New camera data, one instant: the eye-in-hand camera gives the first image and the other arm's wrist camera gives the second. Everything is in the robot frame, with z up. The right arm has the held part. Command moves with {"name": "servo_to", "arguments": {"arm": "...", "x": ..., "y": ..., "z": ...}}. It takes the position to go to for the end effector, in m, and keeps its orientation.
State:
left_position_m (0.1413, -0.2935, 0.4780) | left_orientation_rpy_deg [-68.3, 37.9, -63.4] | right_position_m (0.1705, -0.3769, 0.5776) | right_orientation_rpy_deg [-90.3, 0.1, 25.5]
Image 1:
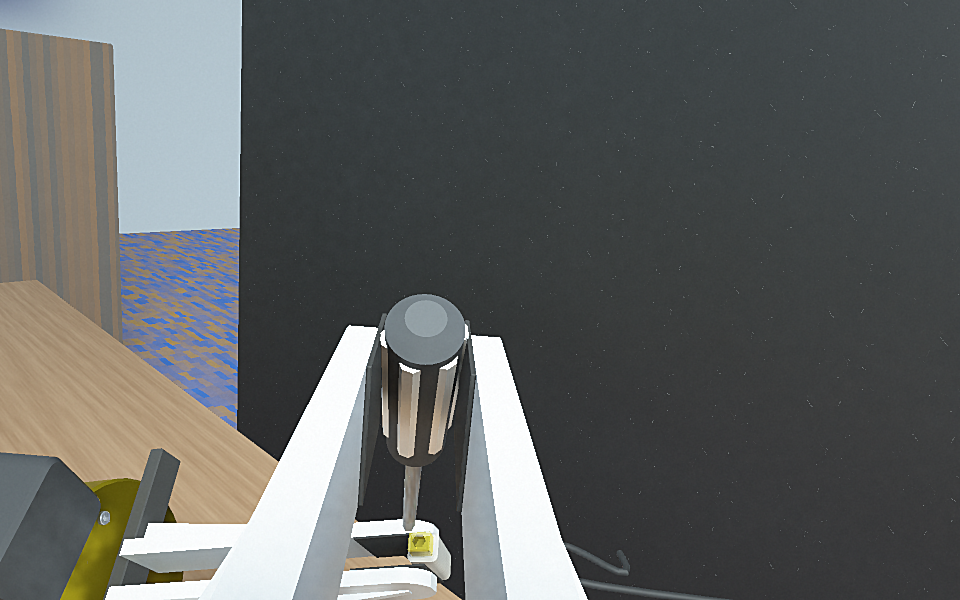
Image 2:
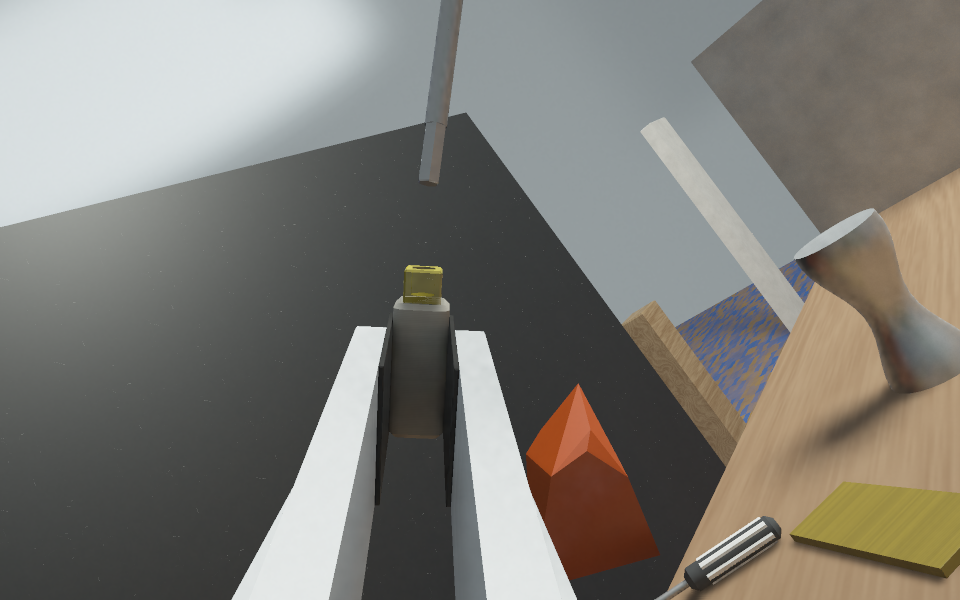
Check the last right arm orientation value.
[-90.3, 0.1, 25.5]

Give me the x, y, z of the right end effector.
(0.1705, -0.3769, 0.5776)
